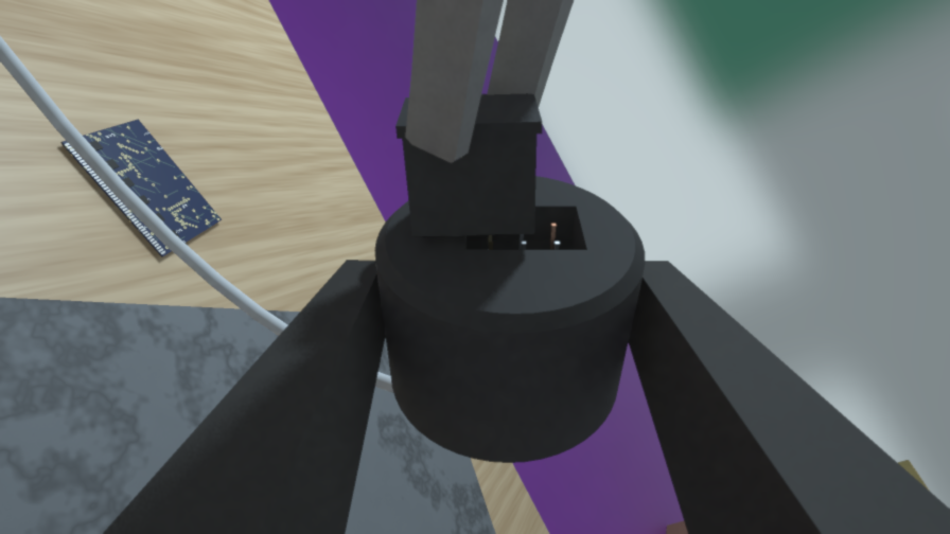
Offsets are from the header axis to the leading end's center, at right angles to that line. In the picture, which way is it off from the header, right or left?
left
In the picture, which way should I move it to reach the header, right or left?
right
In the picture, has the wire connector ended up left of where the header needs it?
Yes
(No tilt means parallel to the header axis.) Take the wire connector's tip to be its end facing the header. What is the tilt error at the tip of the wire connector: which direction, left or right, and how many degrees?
Right, 2°
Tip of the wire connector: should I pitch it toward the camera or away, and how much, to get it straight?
Away, 4°
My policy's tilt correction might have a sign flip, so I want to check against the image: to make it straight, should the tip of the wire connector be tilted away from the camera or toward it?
The tip should be tilted away from the camera.
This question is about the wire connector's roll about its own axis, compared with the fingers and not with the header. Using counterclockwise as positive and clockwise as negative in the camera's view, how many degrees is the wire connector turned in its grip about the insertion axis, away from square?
+30°
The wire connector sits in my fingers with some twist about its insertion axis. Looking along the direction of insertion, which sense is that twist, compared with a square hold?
Counterclockwise
